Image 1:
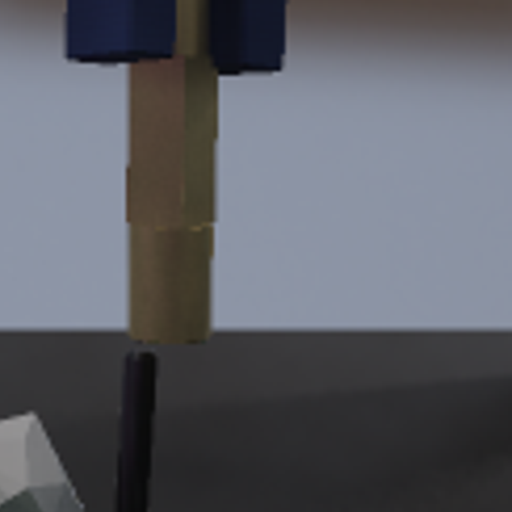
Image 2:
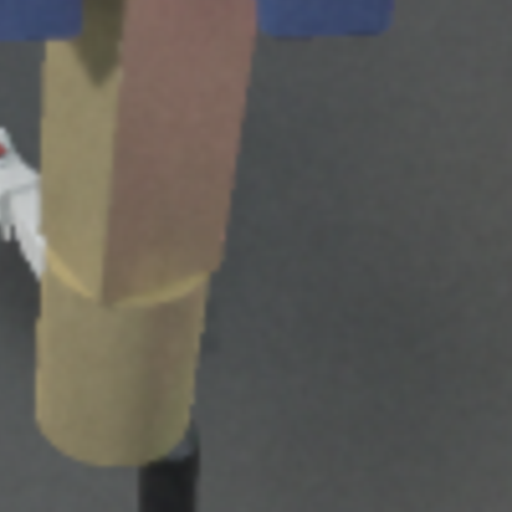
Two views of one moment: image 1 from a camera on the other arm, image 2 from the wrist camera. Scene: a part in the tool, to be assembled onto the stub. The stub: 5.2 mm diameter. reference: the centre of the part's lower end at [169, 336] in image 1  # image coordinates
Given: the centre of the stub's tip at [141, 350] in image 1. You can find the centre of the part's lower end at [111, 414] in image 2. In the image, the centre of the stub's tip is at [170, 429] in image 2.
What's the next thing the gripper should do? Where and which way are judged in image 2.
Swing the part's top 4 degrees to the left and 3 degrees nearer to the camera, pivoting on its bottom. Shift the part 5.0 mm to the right. Then guide it straight on.
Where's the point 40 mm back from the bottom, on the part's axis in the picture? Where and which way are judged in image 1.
[173, 75]
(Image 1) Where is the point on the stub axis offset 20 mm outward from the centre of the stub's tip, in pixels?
[148, 219]
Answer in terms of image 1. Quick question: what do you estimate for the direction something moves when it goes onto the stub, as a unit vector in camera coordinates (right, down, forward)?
[-0.05, 0.99, 0.13]
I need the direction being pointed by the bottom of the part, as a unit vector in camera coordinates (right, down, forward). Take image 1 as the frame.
[0.00, 0.98, 0.21]
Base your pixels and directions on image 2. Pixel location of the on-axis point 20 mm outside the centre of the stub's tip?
[175, 252]
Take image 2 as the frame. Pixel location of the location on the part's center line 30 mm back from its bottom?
[141, 111]
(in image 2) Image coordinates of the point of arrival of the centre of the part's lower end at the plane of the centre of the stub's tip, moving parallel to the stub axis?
[112, 431]
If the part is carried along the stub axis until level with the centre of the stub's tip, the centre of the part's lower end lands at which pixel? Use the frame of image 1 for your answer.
[168, 350]
